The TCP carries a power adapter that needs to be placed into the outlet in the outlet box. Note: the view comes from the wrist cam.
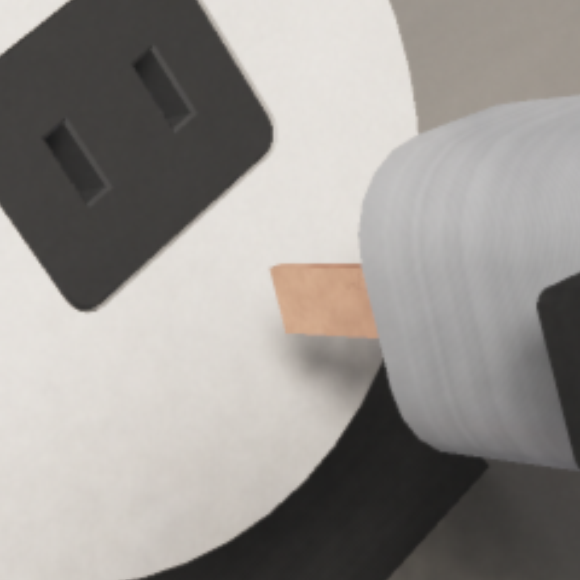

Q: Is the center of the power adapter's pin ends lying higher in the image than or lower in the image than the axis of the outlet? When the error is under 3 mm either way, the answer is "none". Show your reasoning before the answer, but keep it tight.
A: Tip at (333, 276), outlet at (121, 125)
Gap along the axis ≈ 16.3 mm
Pushed straight in, it lands at (235, 283)
Its miss has a component of 172.9 px toward the bottom of the picture
Scale that way ≈ 10.03 px/mm
Offset = 172.9 / 10.03 = 17.2 mm
Answer: Lower
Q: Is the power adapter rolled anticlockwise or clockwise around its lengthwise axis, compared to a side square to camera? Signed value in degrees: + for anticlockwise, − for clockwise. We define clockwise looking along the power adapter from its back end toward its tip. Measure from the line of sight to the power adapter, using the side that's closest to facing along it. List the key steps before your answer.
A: Across its tip, its midline runs from (325, 244) to (340, 307)
Square to the camera, that would run from (333, 242) to (332, 309)
So it's rolled about 19° anticlockwise
Answer: 19
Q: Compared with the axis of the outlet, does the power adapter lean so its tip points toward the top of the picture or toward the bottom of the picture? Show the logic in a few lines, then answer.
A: Tip at (333, 276)
20 mm back along its center line: (480, 277)
If it were straight, that would be at (479, 265)
The difference has a component of 12.2 px toward the bottom of the picture
At about 11.88 px/mm, that's 12.2 / 11.88 = 1.0 mm
Its back end leans asin(1.0 / 20) = 3° that way, so its tip points toward the top of the picture
Answer: Up
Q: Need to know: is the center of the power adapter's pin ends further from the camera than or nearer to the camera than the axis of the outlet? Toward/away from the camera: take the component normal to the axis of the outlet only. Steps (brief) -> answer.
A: Tip at (333, 276), outlet at (121, 125)
Gap along the axis ≈ 16.3 mm
Pushed straight in, it lands at (235, 283)
Its miss has a component of 90.0 px further from the camera
Scale that way ≈ 8.37 px/mm
Offset = 90.0 / 8.37 = 10.8 mm
Answer: Further
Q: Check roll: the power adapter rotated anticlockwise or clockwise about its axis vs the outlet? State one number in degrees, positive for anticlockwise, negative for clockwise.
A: -19
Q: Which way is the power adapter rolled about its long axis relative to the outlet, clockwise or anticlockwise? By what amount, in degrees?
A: 19 degrees clockwise
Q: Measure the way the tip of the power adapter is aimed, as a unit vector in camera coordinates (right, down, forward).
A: [-0.53, -0.08, 0.85]
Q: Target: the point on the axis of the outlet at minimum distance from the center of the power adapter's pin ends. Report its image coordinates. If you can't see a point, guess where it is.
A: (213, 103)
